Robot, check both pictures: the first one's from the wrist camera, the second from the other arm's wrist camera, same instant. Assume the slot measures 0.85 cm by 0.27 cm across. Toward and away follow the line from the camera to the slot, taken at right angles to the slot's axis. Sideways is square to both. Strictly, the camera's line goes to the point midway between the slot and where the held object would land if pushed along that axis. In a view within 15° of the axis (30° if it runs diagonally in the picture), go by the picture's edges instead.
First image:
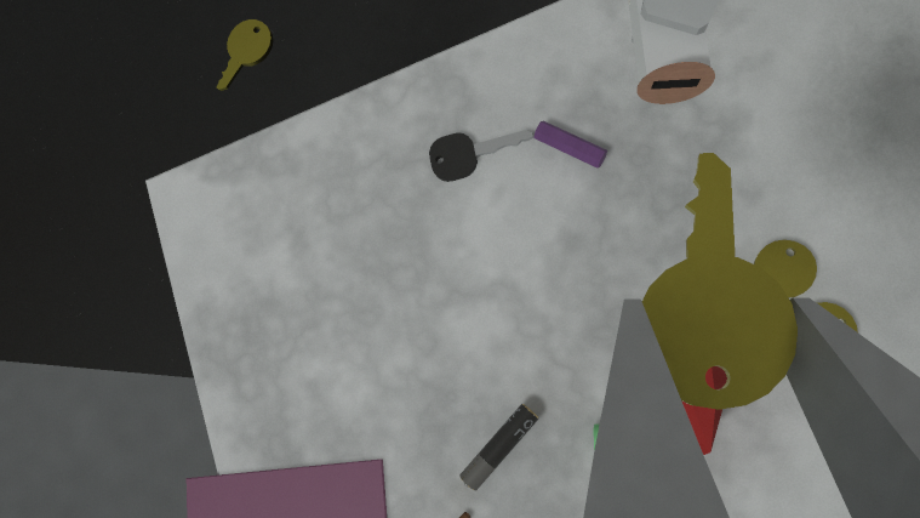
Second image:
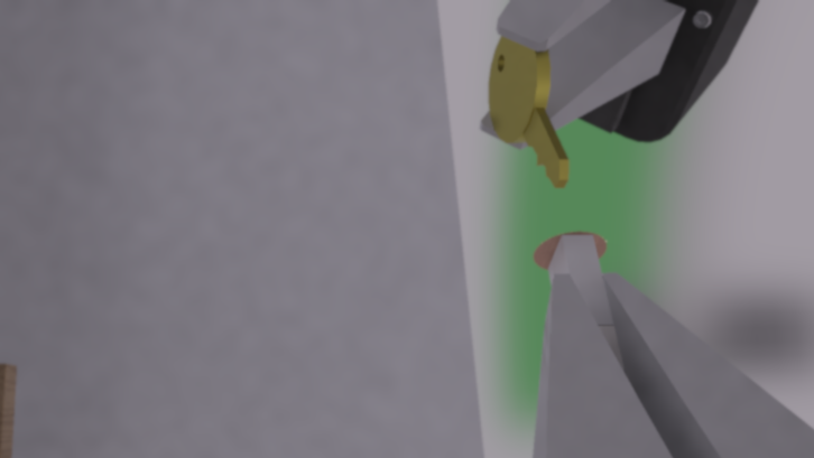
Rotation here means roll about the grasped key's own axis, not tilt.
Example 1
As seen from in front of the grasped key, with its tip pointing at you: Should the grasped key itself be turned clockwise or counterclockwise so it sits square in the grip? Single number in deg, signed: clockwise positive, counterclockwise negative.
-9.0

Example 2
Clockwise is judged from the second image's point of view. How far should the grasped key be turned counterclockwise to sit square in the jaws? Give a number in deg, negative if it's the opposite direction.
9.0
